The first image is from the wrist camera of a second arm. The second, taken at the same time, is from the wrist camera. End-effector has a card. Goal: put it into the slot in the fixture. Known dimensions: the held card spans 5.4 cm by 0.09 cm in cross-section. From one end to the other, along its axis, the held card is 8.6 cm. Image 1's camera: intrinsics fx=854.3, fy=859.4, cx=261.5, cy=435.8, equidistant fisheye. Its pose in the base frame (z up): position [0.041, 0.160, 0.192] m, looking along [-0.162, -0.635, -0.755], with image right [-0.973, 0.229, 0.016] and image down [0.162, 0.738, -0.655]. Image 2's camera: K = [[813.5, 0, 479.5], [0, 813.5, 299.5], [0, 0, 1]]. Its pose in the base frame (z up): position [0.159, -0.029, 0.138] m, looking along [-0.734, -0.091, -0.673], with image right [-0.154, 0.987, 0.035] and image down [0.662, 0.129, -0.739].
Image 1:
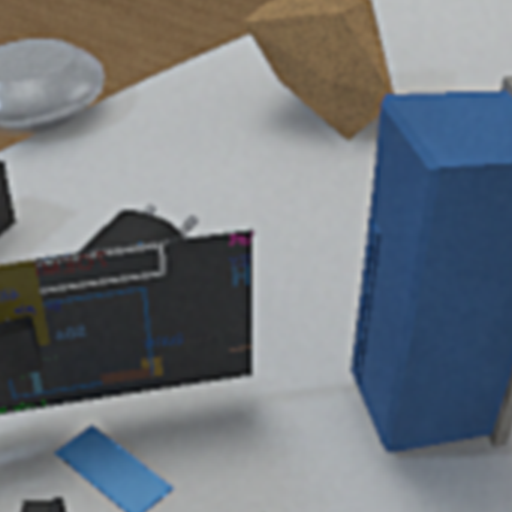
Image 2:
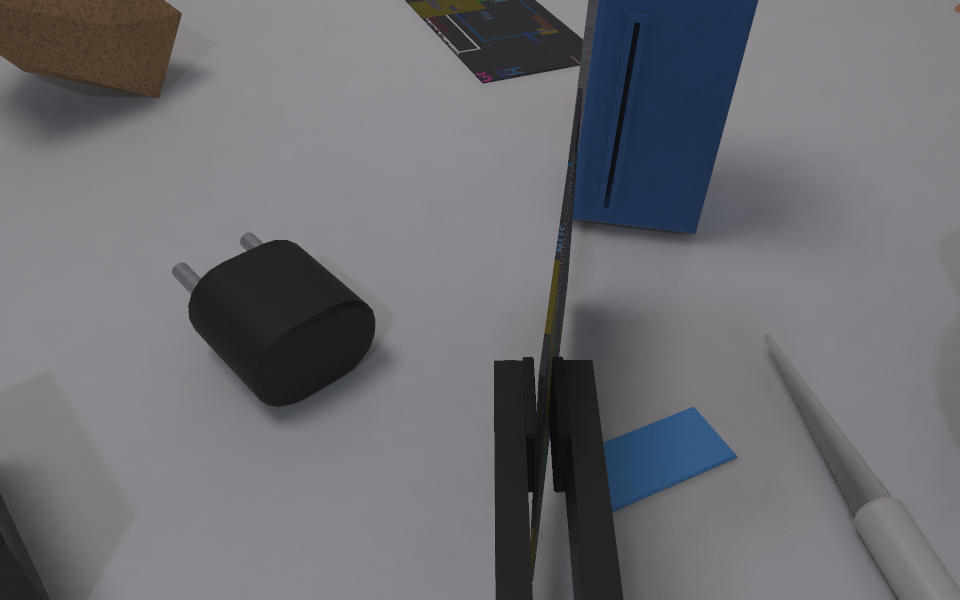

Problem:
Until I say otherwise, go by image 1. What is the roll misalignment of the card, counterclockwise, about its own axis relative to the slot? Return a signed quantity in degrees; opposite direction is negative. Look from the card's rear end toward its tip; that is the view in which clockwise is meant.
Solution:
2.8
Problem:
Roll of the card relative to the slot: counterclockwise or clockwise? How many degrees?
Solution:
2.8° counterclockwise
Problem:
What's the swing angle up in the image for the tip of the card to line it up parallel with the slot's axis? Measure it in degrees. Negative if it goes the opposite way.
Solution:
0.5
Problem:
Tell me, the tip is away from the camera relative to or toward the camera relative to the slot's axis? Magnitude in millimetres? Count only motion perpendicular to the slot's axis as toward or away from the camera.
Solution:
9 mm away
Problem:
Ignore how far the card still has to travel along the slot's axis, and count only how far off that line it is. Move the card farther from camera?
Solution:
No
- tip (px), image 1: (252, 307)
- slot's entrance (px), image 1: (364, 309)
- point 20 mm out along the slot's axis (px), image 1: (298, 318)
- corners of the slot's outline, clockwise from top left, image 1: (372, 234), (374, 237), (356, 375), (355, 372)
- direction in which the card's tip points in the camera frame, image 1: [0.97, -0.16, 0.17]
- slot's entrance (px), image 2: (620, 123)
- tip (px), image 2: (572, 192)
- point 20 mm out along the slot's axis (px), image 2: (618, 164)
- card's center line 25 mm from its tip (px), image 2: (564, 257)
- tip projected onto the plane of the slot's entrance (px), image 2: (581, 126)
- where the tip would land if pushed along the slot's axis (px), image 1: (353, 293)
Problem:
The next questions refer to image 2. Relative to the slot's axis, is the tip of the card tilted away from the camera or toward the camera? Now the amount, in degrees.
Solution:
0.6° away
